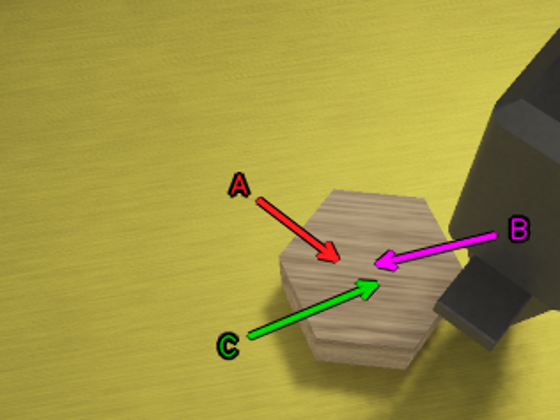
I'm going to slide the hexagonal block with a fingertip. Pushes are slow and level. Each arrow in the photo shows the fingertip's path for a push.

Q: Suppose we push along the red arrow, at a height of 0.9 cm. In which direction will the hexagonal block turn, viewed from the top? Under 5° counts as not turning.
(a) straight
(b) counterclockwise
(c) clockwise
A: a
